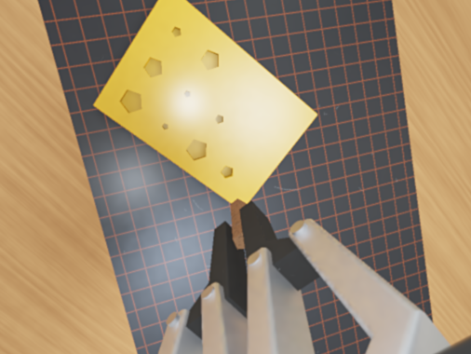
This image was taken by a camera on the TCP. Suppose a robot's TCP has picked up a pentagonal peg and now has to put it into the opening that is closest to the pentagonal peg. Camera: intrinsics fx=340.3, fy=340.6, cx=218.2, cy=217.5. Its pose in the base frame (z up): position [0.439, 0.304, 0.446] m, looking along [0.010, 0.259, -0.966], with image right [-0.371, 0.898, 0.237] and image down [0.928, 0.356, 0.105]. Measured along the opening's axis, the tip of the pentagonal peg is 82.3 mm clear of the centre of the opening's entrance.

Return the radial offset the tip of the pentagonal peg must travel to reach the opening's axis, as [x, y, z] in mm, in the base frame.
[-1.4, 3.4, 0.6]

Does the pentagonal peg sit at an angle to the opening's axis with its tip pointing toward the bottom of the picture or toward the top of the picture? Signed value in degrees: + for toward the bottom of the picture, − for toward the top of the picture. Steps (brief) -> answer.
Tip at x=238, y=205
30 mm back along its center line: x=242, y=236
If it were straight, that would be at x=248, y=227
The difference has a component of 8.6 px toward the bottom of the picture
At about 2.41 px/mm, that's 8.6 / 2.41 = 3.6 mm
Its back end leans asin(3.6 / 30) = 7° that way, so its tip points toward the top of the picture
Answer: -7

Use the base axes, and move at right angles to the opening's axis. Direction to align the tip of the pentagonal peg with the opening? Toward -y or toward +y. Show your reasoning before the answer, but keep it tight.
Move to the right ≈ 3.8 mm, along [-0.39, 0.91, 0.16]
Move toward the bottom of the picture ≈ 0.0 mm, along [0.88, 0.42, -0.21]
y: 3.8 × 0.91 + 0.0 × 0.42 = 3.5 mm
Answer: +y

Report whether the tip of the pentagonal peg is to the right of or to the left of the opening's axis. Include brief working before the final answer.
Tip at x=238, y=205, opening at x=227, y=172
Gap along the axis ≈ 82.3 mm
Pushed straight in, it lands at x=222, y=172
Its miss has a component of 5.3 px to the left
Scale that way ≈ 1.42 px/mm
Offset = 5.3 / 1.42 = 3.7 mm
Answer: Left

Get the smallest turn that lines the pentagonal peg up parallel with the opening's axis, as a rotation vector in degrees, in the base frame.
[-2, -8, 0]

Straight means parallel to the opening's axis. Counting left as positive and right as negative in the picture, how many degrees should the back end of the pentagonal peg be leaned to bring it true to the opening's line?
-5°

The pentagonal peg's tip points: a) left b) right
b

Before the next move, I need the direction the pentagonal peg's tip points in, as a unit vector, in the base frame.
[-0.39, 0.08, -0.92]
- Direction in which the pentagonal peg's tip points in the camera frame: [0.00, -0.43, 0.90]
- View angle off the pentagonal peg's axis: 24°
